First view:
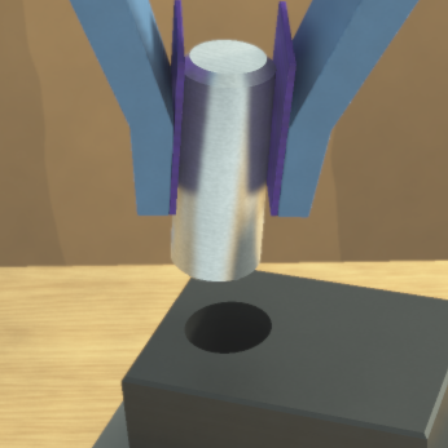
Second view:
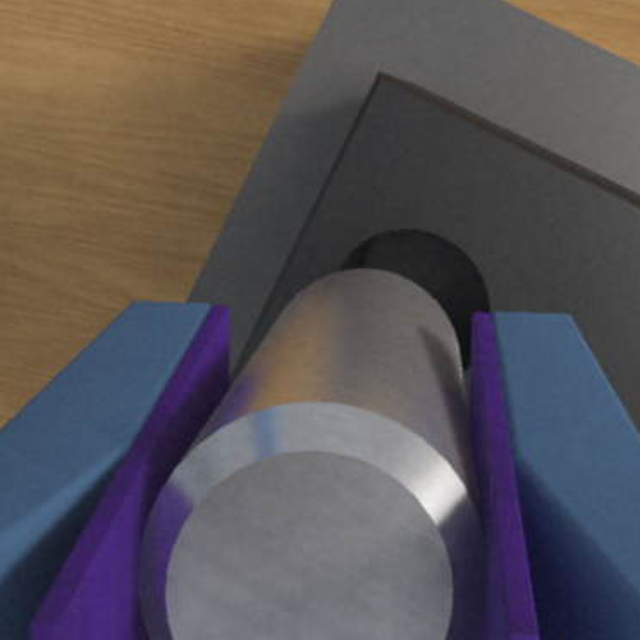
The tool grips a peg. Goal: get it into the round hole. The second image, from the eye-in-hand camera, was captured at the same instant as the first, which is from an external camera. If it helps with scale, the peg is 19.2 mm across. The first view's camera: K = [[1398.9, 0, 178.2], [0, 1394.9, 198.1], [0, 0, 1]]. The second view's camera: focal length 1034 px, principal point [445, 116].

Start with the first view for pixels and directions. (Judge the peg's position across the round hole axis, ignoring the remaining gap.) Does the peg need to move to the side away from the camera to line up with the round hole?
Yes
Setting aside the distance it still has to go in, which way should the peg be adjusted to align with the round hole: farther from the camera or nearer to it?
Farther
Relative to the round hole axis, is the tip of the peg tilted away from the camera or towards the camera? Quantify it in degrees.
Away, 1°
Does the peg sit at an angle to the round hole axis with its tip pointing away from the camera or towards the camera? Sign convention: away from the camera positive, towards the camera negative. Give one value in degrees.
1
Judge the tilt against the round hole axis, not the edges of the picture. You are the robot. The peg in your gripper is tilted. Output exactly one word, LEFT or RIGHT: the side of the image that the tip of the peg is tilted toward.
LEFT
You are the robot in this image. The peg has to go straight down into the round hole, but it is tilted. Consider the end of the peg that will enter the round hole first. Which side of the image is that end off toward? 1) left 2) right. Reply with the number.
1
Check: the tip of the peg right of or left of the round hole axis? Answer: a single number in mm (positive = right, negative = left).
-1.8
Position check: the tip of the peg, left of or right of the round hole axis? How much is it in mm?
Left, 1.8 mm
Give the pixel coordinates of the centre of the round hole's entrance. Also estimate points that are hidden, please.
[228, 326]
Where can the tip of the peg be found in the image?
[214, 263]
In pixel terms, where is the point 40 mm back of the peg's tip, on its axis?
[225, 99]
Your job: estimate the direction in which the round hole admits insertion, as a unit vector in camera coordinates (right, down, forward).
[0.08, 0.86, 0.51]
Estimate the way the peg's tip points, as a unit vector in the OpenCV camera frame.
[-0.04, 0.85, 0.53]
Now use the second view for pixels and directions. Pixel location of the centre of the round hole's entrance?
[407, 311]
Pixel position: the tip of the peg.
[364, 360]
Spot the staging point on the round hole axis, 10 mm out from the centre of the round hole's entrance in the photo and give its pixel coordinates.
[395, 327]
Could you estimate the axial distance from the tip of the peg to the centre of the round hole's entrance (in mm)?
18.5 mm
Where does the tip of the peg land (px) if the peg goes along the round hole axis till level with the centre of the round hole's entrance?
[391, 325]
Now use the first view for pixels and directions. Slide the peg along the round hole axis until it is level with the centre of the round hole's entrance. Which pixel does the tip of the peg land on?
[220, 332]
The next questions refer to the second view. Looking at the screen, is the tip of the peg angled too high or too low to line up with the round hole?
Too high
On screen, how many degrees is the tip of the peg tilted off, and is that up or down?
2°, up
